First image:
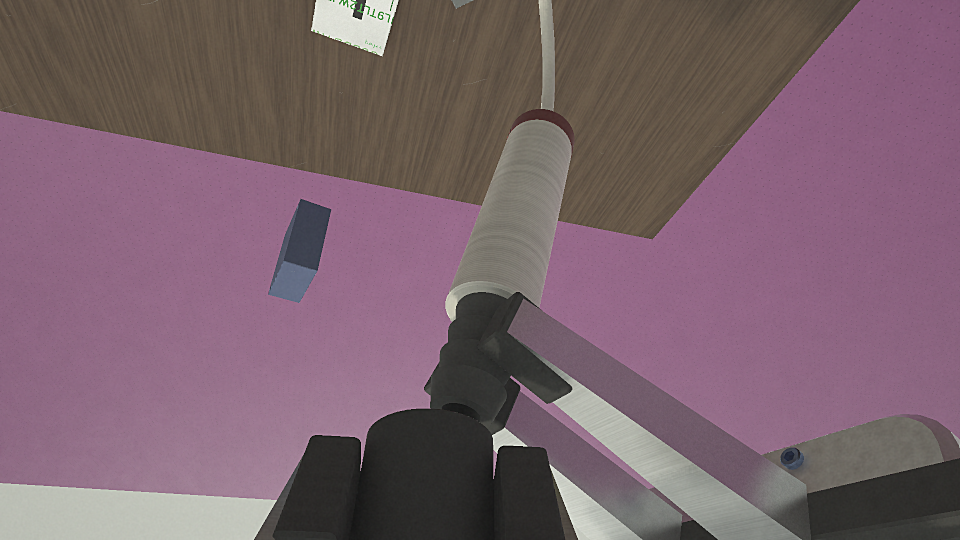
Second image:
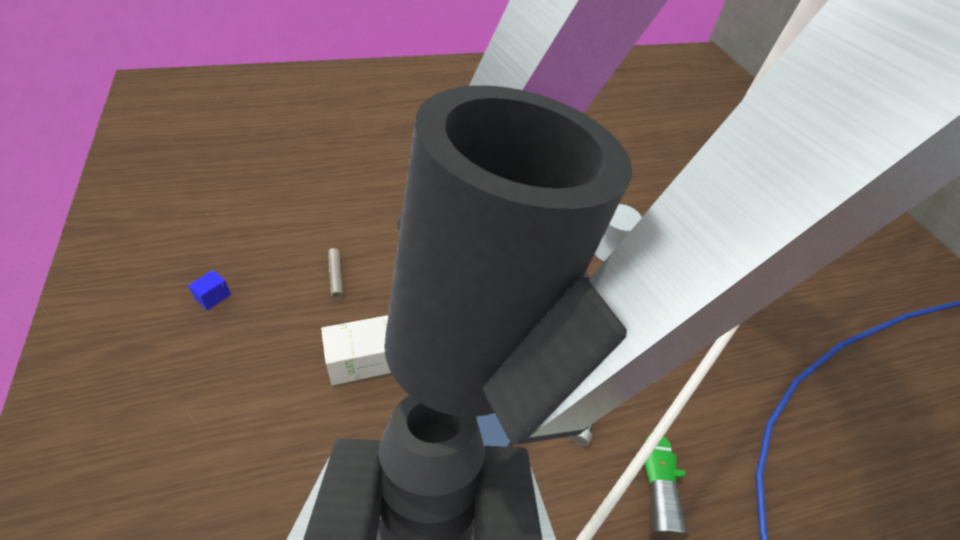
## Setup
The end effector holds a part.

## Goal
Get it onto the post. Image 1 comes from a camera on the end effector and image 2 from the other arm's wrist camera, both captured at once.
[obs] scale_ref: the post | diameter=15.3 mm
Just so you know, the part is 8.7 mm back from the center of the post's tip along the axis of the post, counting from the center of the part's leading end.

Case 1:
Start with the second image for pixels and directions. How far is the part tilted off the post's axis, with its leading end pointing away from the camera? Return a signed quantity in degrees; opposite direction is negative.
+11

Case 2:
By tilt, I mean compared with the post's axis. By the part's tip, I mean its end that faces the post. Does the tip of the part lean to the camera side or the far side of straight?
It leans to the far side, by 11°.

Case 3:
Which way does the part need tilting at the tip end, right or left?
Right

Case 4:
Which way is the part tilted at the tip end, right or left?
Left

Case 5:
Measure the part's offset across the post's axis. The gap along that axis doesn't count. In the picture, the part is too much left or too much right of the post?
Too much right

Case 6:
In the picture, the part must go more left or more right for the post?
More left

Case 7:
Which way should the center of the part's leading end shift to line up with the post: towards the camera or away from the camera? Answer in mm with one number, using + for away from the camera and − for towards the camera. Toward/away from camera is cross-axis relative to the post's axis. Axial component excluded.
-5.3

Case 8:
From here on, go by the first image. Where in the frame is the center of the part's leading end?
(430, 439)

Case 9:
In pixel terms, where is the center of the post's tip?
(460, 414)

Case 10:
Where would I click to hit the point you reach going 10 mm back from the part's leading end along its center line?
(425, 500)

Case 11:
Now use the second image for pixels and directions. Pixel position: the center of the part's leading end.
(461, 349)

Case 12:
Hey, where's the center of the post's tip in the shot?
(434, 420)

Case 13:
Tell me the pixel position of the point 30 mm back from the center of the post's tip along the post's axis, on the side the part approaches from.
(448, 230)

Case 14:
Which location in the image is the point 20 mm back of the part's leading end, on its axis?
(494, 241)

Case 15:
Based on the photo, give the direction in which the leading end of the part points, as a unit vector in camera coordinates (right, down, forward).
[-0.21, 0.71, 0.68]

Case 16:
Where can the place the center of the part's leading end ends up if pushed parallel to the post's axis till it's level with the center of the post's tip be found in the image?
(456, 394)

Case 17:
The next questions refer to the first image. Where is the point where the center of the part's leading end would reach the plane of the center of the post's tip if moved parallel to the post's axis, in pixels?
(444, 395)
